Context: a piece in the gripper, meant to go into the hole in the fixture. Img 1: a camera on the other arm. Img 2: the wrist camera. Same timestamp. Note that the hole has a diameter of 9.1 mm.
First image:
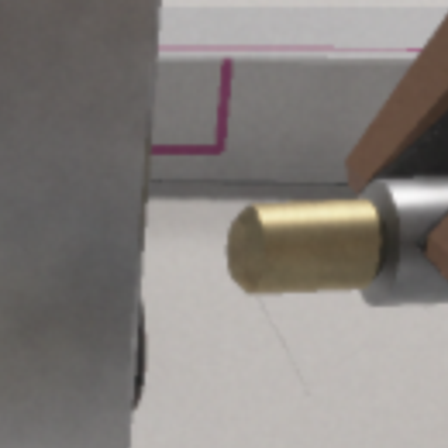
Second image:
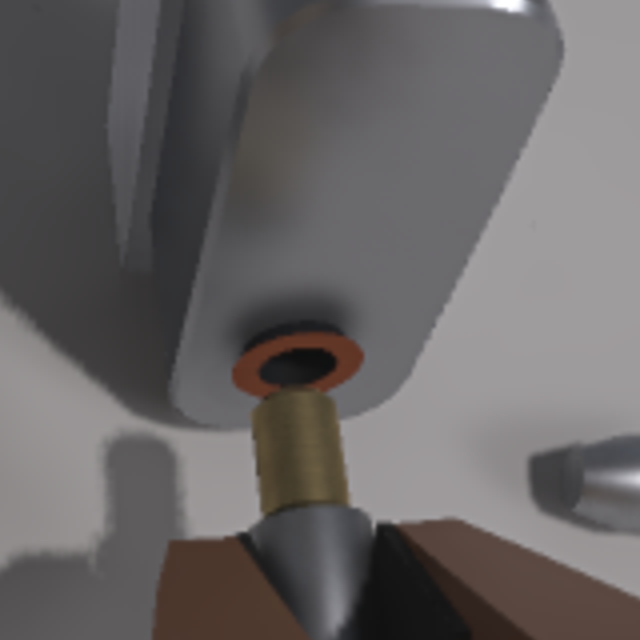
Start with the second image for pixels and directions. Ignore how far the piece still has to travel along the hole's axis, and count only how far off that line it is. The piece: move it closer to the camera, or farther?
Farther

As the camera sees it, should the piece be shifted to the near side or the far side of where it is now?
the far side

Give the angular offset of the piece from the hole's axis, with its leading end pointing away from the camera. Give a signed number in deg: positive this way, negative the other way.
-1.5

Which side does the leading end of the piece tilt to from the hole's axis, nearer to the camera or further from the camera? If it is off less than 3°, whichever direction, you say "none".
none

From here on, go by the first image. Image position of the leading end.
(236, 250)

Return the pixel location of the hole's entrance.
(124, 340)

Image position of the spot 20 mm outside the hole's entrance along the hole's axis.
(316, 324)

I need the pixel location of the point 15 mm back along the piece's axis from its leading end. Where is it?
(385, 243)

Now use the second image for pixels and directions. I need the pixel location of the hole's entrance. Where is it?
(297, 367)

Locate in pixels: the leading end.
(291, 399)

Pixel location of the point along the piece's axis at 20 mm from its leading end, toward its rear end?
(315, 587)

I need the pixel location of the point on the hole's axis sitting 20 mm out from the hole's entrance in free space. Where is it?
(323, 533)

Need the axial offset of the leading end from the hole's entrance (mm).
9 mm

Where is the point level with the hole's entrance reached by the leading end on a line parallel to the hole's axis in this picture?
(279, 320)

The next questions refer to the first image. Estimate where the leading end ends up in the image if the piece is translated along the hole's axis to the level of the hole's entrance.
(142, 258)
